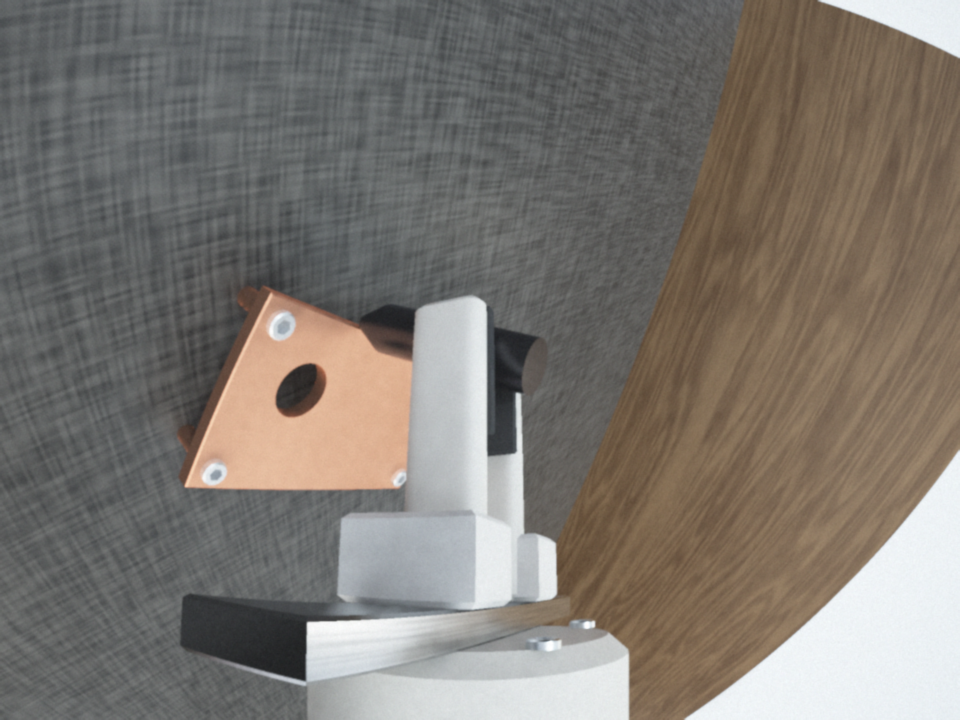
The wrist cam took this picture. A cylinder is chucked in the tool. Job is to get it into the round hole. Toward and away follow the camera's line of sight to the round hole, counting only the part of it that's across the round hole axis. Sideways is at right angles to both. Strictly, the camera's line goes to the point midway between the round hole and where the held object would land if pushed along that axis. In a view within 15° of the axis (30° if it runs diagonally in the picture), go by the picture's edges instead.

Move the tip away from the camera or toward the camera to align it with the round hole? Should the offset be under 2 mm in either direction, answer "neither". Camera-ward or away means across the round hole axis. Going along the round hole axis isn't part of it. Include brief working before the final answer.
Tip at [365, 323], round hole at [301, 390]
Gap along the axis ≈ 0.7 mm
Pushed straight in, it lands at [363, 321]
Its miss has a component of 7.1 px away from the camera
Scale that way ≈ 2.78 px/mm
Offset = 7.1 / 2.78 = 2.6 mm
Final answer: toward

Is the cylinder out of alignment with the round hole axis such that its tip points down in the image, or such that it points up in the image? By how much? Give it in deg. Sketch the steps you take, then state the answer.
Tip at [365, 323]
30 mm back along its center line: [470, 350]
If it were straight, that would be at [455, 383]
The difference has a component of 35.0 px up in the image
At about 4.72 px/mm, that's 35.0 / 4.72 = 7.4 mm
Its back end leans asin(7.4 / 30) = 14° that way, so its tip points down in the image
Final answer: down, 14°

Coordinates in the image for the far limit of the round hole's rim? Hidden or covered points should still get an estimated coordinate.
[318, 401]

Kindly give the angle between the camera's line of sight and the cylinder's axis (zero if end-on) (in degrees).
49°

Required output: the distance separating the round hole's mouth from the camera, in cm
12.3 cm
